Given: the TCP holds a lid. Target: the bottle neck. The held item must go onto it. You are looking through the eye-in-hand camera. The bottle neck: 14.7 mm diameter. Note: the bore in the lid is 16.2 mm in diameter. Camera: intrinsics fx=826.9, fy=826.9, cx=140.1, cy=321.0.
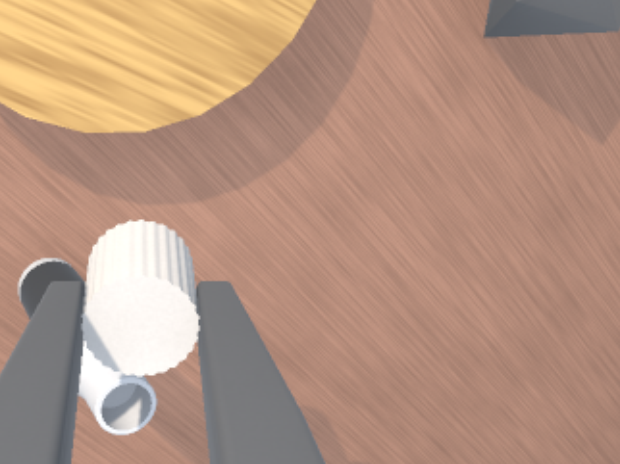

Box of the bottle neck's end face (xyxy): [95, 378, 157, 435]
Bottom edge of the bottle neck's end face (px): (126, 435)
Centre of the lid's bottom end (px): (140, 268)
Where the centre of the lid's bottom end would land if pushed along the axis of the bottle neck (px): (126, 253)
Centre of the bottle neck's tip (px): (126, 407)
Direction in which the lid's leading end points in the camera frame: [0.00, -0.52, 0.86]
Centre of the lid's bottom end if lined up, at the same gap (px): (139, 427)
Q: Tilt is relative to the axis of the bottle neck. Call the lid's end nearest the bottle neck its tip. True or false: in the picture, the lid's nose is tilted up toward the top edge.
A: True
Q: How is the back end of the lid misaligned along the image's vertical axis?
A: Tilted down
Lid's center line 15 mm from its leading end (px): (140, 305)
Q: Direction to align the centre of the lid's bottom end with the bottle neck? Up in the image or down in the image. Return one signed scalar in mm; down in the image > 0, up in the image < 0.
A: 36.5
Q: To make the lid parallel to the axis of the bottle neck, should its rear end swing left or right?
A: Right
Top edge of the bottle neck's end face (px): (126, 378)
